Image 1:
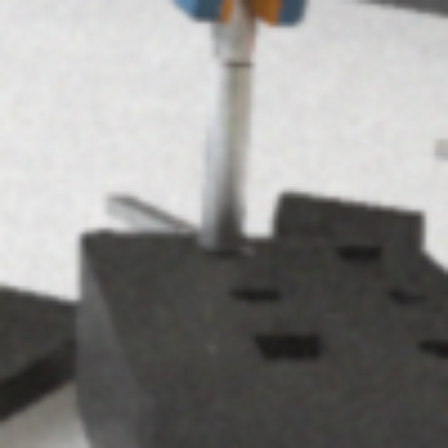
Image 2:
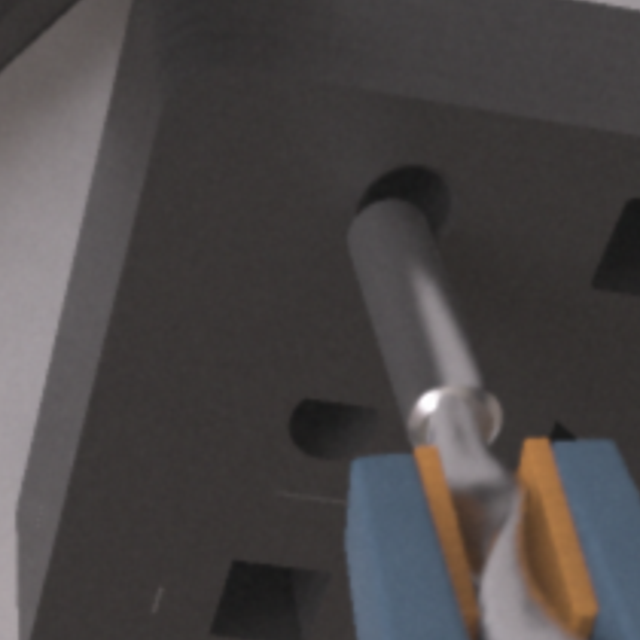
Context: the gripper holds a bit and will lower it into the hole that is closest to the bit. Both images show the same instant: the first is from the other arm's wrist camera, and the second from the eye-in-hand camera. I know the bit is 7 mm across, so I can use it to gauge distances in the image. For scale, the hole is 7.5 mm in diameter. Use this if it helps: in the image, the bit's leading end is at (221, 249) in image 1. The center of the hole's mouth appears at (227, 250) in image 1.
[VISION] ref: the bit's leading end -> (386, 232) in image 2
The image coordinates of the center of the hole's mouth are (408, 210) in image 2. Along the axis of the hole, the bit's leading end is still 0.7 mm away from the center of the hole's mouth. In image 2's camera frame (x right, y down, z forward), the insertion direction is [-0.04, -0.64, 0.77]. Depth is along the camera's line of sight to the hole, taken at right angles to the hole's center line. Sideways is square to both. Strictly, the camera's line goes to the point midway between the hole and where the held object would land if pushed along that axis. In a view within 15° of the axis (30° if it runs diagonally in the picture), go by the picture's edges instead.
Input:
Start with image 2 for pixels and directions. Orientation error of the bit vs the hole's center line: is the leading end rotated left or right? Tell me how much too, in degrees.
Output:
Left, 1°

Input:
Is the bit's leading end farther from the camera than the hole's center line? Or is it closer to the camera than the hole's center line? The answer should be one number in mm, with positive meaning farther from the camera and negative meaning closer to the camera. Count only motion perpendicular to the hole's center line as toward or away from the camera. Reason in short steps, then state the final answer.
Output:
Image 2: leading end at (386, 232), hole at (408, 210)
Image 1: leading end at (221, 249), hole at (227, 250)
Let g be the gap along the axis, d the offset away from image 2's camera, and s the offset to the right in image 2
s ≈ -2.3 mm
In image 2 it looks 1.0 mm out along the axis: 0.53 g + 0.85 d + 0.01 s = 1.0
In image 1 it looks 0.1 mm out along the axis: 0.96 g - 0.19 d + 0.19 s = 0.1
Solving: g = 0.7 mm, d = 0.8 mm
Answer: 0.8

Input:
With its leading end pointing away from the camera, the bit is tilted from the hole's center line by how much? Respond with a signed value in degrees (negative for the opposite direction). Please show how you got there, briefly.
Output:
Leading end at (386, 232)
50 mm back along its center line: (520, 611)
If it were straight, that would be at (512, 623)
The difference has a component of 9.2 px closer to the camera
At about 10.96 px/mm, that's 9.2 / 10.96 = 0.8 mm
Its back end leans asin(0.8 / 50) = 1° that way, so its leading end points farther from the camera
Answer: 1

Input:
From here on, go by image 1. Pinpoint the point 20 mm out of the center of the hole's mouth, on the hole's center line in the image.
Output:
(235, 125)

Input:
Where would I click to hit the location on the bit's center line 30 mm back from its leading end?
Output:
(232, 54)

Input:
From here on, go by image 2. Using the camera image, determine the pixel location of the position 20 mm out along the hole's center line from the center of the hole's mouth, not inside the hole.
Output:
(453, 340)

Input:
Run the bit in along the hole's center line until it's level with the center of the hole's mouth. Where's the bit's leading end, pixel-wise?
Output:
(385, 227)

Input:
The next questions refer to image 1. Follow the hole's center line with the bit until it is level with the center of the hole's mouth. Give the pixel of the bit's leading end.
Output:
(221, 253)

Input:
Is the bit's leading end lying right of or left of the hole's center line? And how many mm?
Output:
Left, 1.1 mm

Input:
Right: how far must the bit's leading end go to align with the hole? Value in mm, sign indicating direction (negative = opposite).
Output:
1.1
